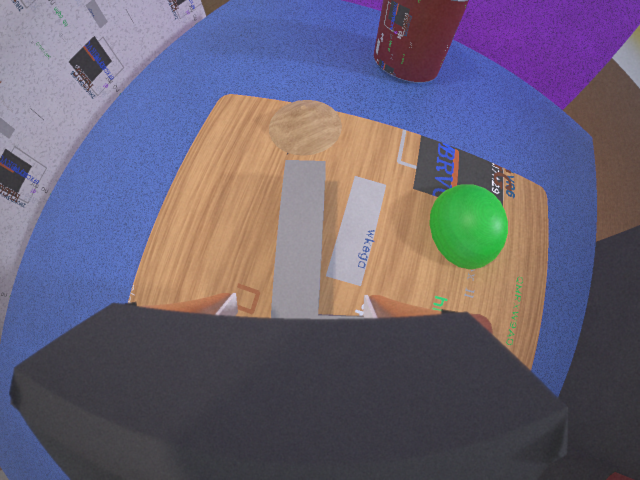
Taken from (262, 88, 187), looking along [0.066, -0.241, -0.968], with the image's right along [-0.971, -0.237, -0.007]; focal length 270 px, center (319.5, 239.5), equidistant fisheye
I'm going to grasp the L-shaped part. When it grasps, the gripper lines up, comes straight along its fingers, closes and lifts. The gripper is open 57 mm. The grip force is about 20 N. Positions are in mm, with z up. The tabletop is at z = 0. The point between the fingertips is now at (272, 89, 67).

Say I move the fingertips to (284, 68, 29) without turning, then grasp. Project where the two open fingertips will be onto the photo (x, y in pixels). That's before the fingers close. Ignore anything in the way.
(247, 265) and (341, 266)

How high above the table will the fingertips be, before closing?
29 mm

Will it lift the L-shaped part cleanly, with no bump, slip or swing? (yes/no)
yes
